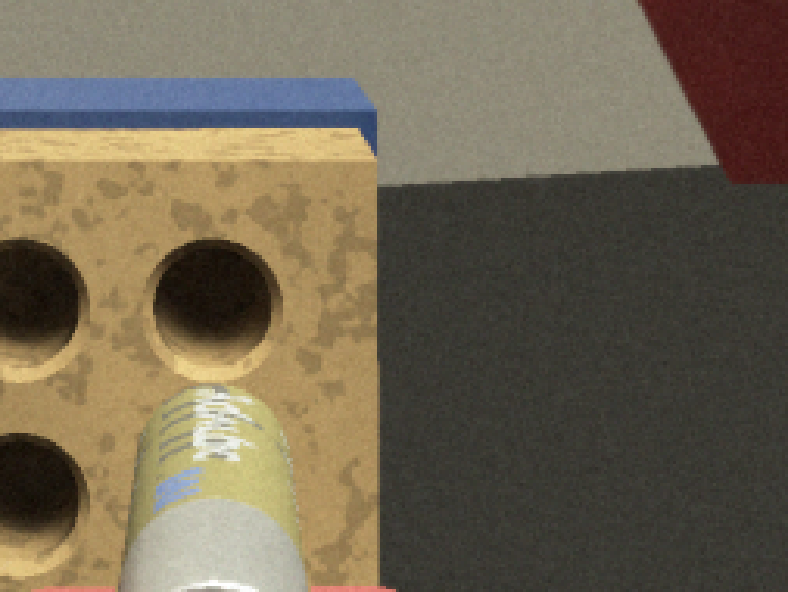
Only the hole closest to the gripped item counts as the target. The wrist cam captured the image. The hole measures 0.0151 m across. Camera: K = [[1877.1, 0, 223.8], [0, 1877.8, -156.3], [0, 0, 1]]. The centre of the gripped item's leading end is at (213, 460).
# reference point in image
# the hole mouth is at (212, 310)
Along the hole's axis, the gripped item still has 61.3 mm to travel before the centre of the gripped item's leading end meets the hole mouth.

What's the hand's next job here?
It's lined up and straight, so push it straight in.
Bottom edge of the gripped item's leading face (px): (213, 537)
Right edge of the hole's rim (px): (272, 310)
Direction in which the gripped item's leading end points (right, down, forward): [-0.01, 0.02, 1.00]
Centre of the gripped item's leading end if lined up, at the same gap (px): (212, 460)
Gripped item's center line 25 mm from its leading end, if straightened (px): (213, 557)
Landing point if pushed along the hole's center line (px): (213, 310)
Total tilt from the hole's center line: 0 deg
